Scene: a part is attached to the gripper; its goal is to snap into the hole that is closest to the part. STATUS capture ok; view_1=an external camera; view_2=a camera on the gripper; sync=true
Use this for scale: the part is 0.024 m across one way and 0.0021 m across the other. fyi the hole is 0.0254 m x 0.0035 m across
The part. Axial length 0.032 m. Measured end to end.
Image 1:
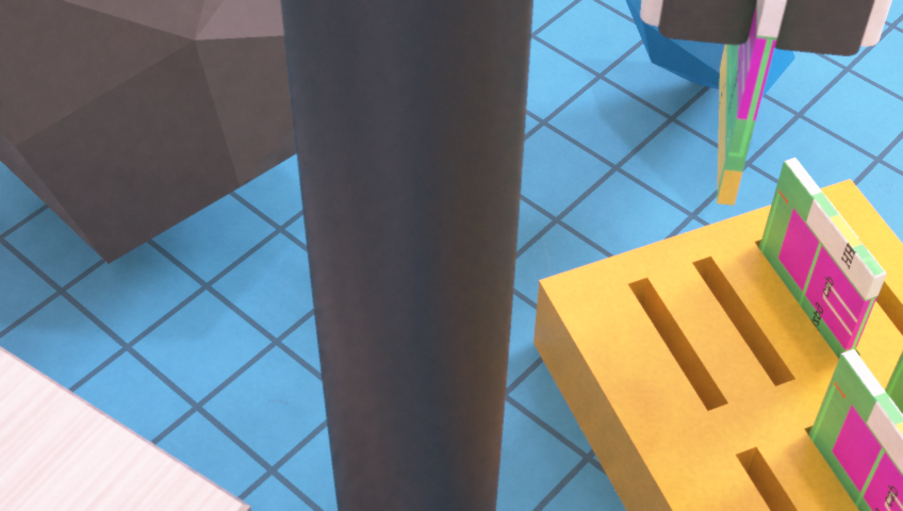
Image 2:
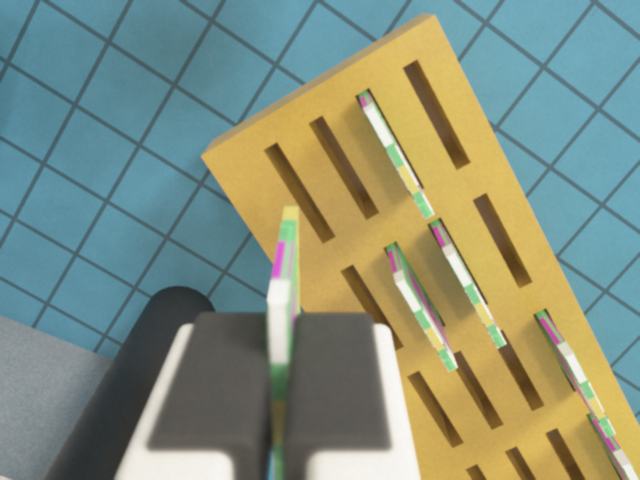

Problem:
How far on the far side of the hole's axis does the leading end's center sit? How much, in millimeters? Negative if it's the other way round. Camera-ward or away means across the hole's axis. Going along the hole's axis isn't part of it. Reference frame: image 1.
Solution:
-0.3

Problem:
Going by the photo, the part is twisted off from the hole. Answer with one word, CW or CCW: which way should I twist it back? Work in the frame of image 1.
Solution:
CCW

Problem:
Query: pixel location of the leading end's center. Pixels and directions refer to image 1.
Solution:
(726, 135)

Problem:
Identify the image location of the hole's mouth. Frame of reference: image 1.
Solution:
(676, 341)

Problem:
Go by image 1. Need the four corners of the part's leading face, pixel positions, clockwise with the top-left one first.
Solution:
(719, 69), (735, 70), (734, 206), (716, 204)

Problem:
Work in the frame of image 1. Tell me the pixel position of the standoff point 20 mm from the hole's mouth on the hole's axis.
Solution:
(695, 257)

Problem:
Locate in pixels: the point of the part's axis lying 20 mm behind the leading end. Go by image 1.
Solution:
(755, 12)

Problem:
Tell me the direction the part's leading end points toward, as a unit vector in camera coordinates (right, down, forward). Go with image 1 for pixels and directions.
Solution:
[-0.01, 0.63, 0.77]

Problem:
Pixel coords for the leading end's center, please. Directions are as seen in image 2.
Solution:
(292, 278)

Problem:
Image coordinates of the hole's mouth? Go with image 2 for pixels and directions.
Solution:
(300, 194)

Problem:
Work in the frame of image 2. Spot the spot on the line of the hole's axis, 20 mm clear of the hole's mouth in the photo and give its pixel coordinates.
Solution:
(297, 224)

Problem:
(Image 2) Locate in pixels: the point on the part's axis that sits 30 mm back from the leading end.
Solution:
(281, 388)

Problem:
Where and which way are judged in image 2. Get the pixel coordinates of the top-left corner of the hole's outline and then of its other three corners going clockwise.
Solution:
(263, 150), (277, 141), (336, 236), (322, 244)

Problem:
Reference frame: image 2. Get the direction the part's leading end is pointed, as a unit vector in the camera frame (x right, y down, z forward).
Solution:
[0.00, -0.36, 0.93]

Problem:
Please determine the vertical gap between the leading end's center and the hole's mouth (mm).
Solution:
44.7 mm

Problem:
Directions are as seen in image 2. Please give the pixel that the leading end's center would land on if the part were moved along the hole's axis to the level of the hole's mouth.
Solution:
(301, 195)

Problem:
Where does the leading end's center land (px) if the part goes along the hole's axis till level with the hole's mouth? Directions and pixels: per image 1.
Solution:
(677, 343)
